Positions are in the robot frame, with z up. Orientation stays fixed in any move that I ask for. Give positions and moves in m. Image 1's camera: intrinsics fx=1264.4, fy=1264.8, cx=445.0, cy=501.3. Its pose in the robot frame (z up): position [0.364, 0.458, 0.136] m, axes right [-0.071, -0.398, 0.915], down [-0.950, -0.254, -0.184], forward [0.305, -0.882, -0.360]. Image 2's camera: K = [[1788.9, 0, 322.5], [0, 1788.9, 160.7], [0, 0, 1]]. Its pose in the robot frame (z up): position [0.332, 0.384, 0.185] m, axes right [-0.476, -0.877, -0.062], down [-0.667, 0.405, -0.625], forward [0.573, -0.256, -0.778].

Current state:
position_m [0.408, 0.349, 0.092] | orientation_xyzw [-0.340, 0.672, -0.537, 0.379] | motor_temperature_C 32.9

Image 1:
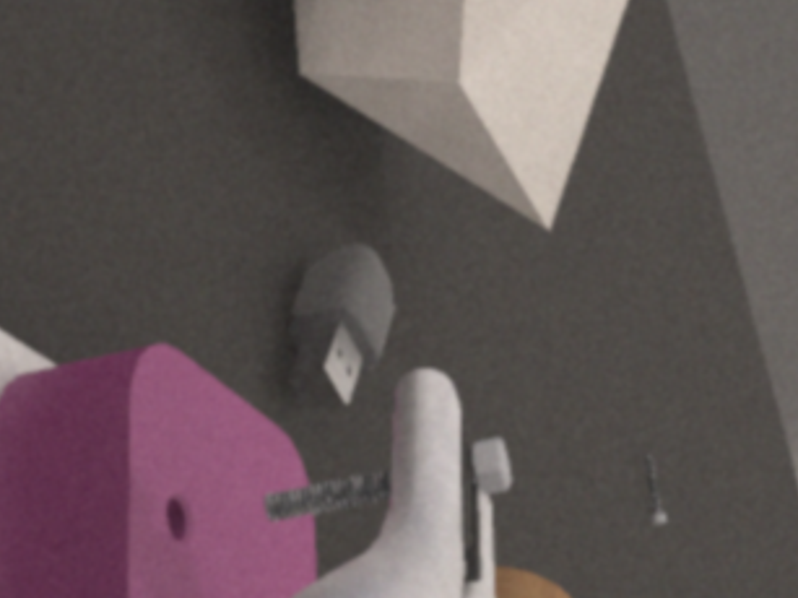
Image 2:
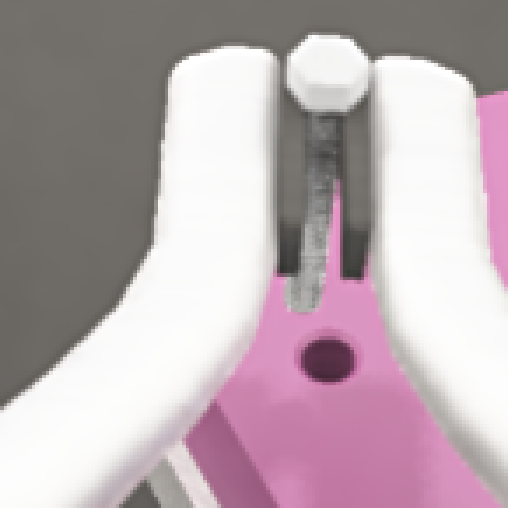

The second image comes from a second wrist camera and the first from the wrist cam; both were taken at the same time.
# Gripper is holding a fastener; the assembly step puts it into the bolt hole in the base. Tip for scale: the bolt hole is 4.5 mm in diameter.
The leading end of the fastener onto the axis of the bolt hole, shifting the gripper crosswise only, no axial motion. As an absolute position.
[0.410, 0.345, 0.092]
